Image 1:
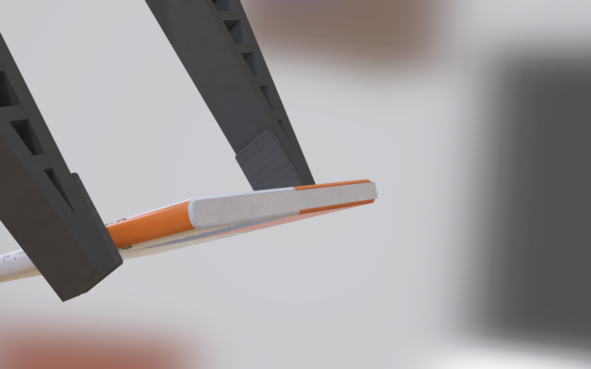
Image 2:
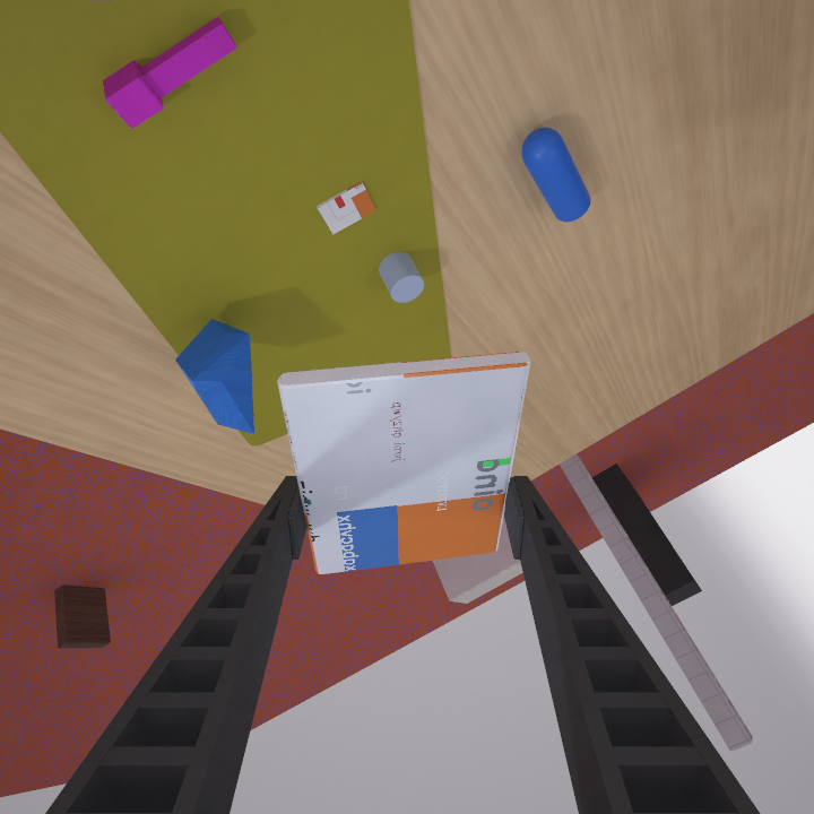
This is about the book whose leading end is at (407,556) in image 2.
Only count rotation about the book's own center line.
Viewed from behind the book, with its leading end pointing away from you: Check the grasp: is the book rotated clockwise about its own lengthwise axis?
no
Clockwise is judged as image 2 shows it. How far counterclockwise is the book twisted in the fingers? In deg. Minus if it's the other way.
+8.2
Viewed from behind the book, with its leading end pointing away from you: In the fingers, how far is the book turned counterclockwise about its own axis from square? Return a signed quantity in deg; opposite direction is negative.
+8.2
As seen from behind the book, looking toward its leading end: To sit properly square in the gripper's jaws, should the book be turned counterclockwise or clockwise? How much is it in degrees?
clockwise, 8.2°
